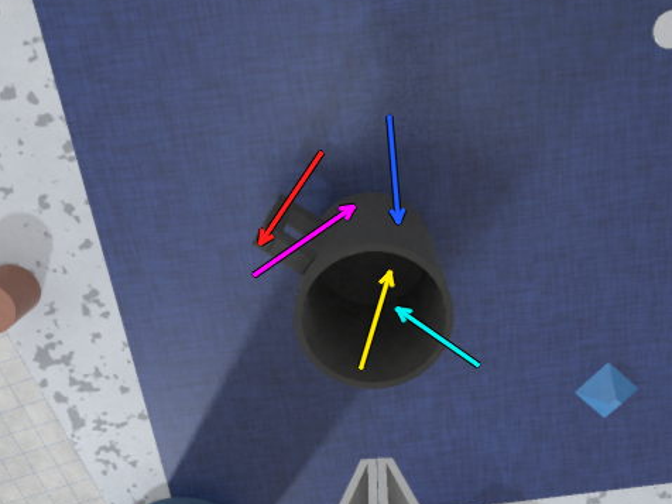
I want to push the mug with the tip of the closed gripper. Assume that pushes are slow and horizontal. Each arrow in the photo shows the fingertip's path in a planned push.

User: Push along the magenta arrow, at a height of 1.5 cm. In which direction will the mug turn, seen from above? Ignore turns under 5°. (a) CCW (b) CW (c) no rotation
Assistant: b
